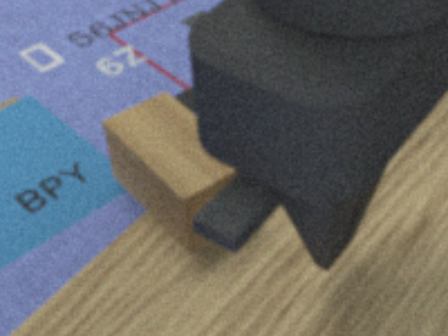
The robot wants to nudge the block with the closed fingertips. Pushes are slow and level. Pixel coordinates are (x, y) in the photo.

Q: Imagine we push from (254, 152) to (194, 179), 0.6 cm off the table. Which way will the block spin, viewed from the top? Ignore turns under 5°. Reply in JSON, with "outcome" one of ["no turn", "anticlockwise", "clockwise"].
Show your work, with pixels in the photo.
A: In the photo, it goes mostly left.
The center of mass is at (177, 170). Projected to the push's height, it's at (180, 187).
The push's line passes through the center of mass.
Pushing left, through the center of mass, slides it with almost no turn.
Answer: {"outcome": "no turn"}
